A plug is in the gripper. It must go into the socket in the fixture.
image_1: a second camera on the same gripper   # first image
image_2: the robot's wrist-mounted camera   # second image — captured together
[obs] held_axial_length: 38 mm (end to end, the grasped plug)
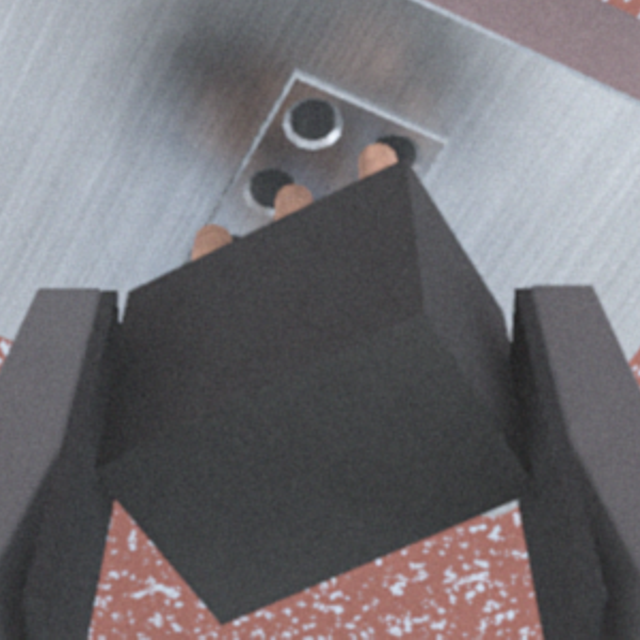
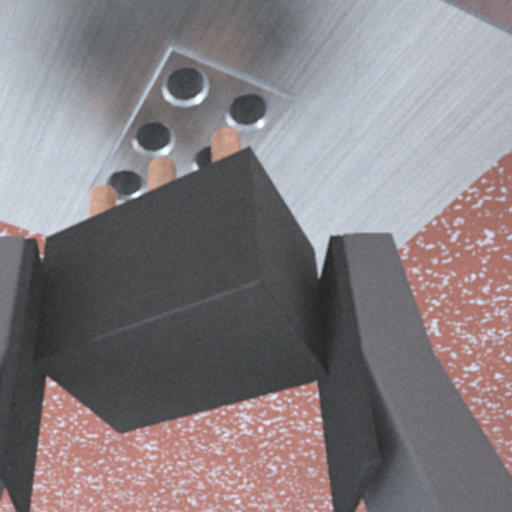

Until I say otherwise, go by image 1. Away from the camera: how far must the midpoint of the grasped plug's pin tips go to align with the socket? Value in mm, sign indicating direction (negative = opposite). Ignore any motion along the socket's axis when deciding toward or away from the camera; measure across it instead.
2

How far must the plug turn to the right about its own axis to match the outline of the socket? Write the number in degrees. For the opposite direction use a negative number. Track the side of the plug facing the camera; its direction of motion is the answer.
-33

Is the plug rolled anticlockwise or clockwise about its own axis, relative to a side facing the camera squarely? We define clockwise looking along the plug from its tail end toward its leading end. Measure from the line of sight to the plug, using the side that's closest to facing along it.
anticlockwise

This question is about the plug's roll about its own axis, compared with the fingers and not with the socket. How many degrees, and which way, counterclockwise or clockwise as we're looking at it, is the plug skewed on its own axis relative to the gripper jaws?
30 degrees counterclockwise

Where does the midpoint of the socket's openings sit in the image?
(312, 209)

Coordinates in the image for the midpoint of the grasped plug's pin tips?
(317, 234)

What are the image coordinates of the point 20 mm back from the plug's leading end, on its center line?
(317, 347)

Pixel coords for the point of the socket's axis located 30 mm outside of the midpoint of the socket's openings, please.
(310, 375)

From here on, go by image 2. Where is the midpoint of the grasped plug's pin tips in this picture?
(179, 190)

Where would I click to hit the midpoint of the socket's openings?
(183, 151)

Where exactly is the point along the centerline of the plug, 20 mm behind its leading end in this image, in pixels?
(179, 277)

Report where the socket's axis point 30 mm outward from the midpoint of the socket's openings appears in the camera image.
(184, 278)

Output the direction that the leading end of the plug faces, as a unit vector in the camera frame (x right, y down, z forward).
[0.07, -0.81, 0.58]

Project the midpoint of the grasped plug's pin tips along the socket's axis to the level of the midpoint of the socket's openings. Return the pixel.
(179, 160)

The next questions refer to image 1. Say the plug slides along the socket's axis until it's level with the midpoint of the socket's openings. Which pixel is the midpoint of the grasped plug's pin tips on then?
(317, 196)

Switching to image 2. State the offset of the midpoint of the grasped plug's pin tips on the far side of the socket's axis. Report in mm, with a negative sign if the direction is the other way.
2

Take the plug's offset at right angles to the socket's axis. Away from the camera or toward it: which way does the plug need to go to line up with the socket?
toward
